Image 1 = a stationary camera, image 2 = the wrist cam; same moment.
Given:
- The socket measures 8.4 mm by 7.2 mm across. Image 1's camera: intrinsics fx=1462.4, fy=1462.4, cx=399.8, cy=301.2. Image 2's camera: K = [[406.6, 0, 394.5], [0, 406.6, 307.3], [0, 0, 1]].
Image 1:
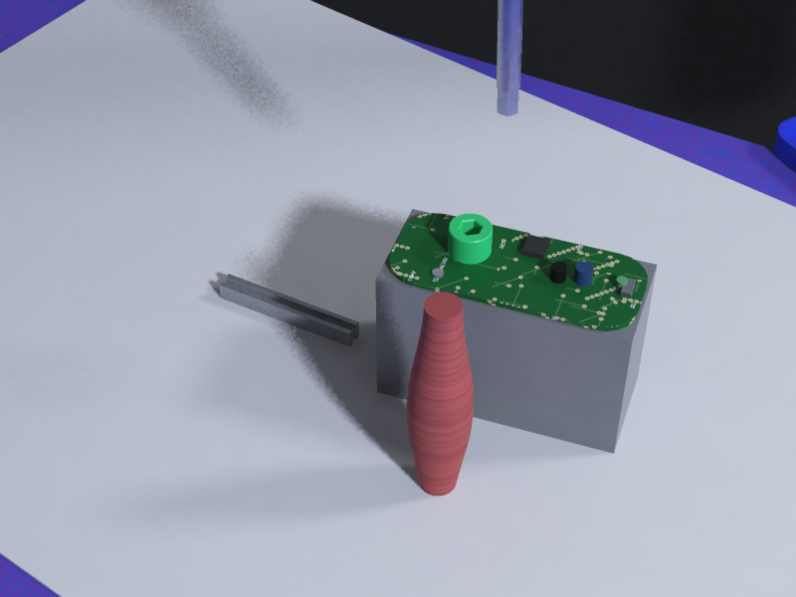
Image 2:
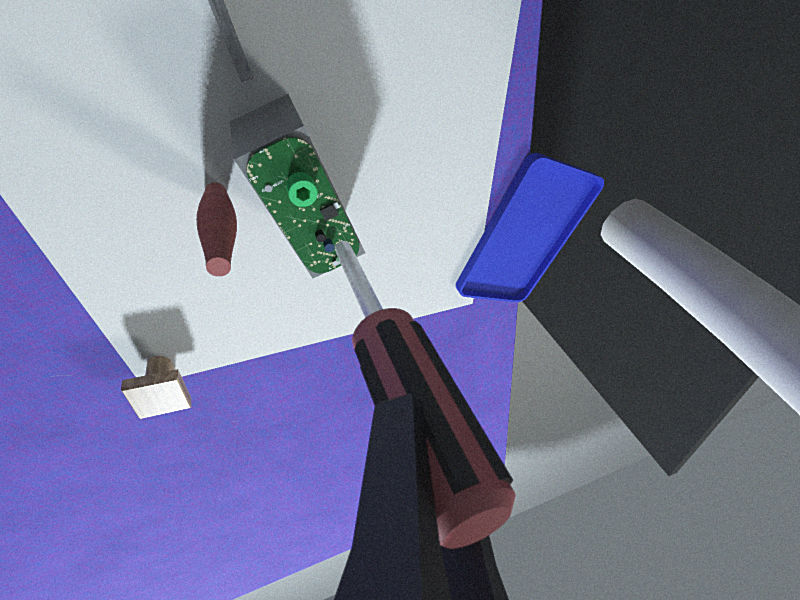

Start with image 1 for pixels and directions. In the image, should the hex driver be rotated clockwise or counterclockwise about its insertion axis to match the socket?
clockwise
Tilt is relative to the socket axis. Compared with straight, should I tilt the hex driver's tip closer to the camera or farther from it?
Farther from the camera.
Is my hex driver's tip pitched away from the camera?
No.
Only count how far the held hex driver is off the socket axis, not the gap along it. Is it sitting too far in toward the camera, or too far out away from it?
Too far out away from it
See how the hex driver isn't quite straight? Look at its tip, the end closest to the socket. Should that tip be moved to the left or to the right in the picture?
Left
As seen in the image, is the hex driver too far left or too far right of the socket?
Too far right
